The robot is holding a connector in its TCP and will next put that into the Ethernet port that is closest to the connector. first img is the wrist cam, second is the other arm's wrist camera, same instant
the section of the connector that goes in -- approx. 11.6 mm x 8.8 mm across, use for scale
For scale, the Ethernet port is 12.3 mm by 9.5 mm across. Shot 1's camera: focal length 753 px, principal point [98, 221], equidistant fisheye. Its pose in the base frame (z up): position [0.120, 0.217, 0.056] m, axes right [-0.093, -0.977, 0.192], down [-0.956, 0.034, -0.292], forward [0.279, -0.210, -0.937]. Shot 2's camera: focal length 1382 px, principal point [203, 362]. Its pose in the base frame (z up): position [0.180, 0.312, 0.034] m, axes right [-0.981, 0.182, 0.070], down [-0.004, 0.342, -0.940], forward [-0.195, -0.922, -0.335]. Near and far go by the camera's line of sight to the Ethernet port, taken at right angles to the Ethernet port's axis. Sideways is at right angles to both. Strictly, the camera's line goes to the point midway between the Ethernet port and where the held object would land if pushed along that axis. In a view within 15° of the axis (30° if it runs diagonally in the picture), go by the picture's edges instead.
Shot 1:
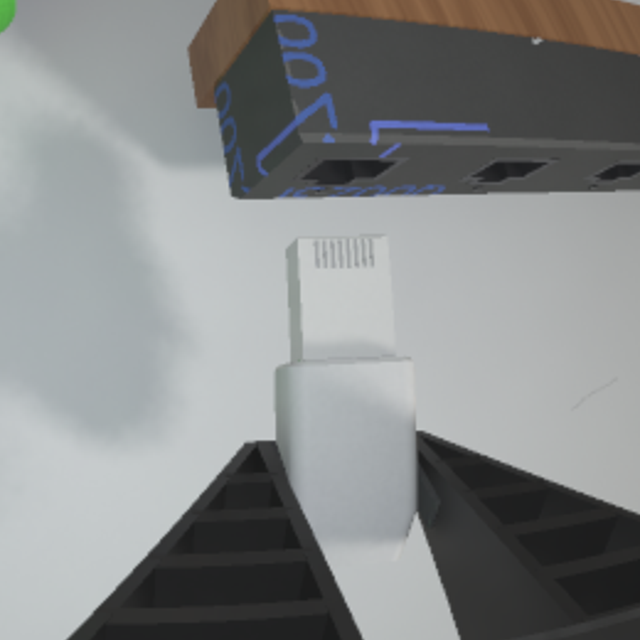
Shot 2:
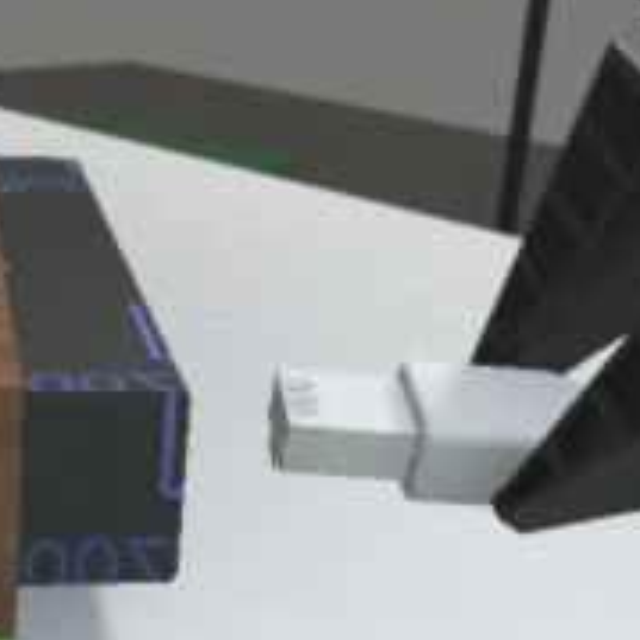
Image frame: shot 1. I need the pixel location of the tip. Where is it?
[335, 241]

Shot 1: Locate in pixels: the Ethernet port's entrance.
[349, 169]

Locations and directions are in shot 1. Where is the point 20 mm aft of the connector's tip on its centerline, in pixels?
[343, 402]

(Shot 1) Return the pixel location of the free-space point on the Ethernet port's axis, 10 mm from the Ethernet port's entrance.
[363, 239]

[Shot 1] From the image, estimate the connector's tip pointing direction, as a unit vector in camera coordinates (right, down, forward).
[0.00, -0.97, 0.25]

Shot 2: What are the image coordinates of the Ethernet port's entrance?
[168, 433]

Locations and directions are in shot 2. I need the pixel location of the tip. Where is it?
[277, 419]

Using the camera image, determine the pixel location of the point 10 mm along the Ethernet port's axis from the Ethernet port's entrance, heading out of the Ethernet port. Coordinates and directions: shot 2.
[249, 432]

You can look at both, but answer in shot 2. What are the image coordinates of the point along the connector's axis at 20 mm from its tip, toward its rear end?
[444, 432]

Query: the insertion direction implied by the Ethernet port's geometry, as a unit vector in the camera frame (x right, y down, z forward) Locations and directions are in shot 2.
[-0.98, 0.00, -0.19]

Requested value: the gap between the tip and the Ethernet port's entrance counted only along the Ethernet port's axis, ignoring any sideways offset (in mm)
11 mm

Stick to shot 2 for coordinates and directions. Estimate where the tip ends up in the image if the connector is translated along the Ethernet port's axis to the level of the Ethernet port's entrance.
[181, 419]

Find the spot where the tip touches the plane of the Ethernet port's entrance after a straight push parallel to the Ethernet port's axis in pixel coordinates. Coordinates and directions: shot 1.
[320, 157]

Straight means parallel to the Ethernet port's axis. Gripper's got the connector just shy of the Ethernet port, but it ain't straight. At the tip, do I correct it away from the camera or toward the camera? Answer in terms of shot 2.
Toward

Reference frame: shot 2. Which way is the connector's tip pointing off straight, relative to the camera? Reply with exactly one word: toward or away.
away

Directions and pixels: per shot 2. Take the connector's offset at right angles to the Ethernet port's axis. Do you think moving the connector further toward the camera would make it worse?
Yes

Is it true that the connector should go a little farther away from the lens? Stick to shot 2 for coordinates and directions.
Yes

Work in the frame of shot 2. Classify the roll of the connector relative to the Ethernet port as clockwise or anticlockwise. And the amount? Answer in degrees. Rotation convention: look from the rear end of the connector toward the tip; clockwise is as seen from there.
anticlockwise, 13°

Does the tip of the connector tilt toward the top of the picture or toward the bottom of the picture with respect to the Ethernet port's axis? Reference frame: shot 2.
up

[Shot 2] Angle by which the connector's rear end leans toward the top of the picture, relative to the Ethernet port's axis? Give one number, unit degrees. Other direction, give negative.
-5

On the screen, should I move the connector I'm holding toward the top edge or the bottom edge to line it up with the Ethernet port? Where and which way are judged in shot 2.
bottom

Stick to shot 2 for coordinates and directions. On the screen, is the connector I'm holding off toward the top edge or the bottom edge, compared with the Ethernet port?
top

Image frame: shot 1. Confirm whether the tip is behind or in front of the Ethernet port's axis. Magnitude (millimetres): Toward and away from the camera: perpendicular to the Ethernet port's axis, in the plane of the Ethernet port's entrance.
in front, 8 mm

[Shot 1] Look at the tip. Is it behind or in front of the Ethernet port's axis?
in front
